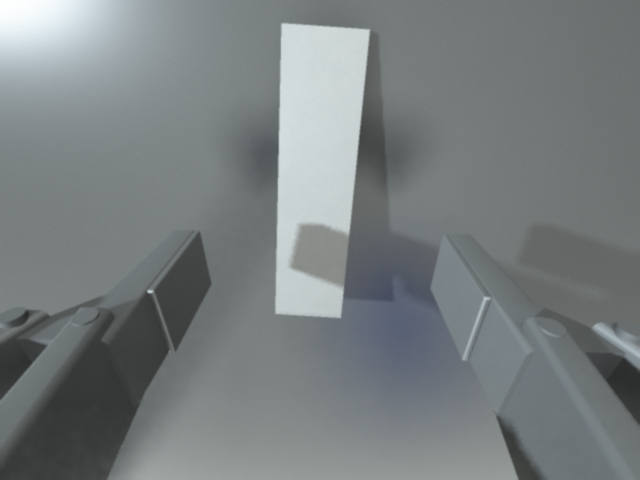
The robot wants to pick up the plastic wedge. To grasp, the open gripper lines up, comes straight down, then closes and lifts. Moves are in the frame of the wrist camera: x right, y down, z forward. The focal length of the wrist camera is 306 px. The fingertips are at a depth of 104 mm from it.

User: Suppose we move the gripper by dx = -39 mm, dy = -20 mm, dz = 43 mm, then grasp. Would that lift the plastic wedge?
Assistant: No

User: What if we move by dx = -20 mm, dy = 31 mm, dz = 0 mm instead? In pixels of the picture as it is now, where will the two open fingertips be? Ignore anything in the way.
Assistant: (149, 350) and (377, 355)

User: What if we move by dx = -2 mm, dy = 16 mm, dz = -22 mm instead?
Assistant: (169, 323) and (460, 330)
